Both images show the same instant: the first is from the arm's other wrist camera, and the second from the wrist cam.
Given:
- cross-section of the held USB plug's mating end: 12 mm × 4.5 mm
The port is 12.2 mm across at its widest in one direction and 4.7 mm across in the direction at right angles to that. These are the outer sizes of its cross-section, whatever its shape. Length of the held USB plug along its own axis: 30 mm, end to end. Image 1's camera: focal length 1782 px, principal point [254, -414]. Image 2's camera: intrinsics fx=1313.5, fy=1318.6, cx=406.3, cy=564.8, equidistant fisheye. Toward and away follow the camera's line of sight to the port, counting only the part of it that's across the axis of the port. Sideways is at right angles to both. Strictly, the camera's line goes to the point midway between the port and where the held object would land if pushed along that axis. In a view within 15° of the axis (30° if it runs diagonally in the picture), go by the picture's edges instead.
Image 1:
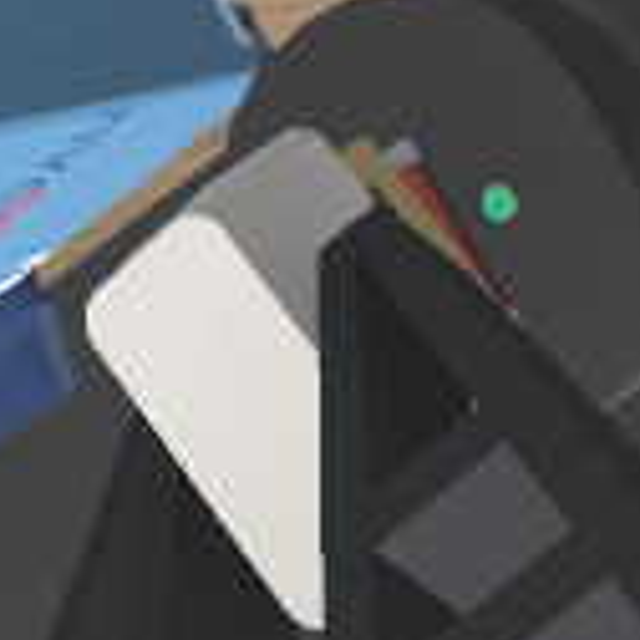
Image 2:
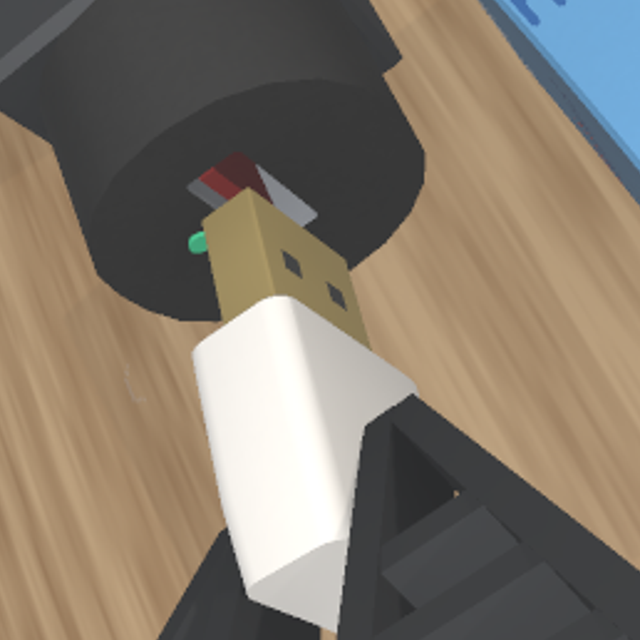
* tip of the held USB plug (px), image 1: [404, 241]

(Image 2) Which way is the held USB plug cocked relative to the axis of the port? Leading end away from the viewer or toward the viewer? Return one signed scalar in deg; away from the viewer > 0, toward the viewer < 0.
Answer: 8

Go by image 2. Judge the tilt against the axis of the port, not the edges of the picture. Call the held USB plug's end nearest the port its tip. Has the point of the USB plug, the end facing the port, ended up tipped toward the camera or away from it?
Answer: Away from it

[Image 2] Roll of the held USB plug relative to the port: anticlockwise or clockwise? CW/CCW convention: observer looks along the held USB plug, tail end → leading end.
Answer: anticlockwise
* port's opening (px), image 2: [255, 201]
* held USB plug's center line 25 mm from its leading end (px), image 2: [349, 527]
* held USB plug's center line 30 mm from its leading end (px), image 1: [255, 415]
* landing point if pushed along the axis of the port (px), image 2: [260, 207]
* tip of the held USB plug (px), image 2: [275, 239]
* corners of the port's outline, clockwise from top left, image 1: [347, 178], [407, 135], [522, 324], [459, 367]
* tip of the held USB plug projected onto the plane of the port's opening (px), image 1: [424, 233]
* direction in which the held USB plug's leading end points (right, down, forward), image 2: [-0.24, -0.86, 0.45]

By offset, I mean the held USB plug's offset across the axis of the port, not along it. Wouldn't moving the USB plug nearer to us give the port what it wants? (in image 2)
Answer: Yes

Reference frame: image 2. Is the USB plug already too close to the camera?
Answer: No
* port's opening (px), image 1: [432, 249]
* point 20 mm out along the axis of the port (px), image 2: [354, 422]
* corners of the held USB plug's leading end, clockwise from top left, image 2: [199, 219], [247, 184], [346, 258], [300, 289]

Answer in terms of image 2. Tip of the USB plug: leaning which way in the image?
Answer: Right

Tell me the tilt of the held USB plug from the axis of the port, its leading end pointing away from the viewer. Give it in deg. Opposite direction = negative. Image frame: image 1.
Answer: 7

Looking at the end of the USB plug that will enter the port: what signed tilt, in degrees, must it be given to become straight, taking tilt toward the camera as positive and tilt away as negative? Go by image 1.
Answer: 7°
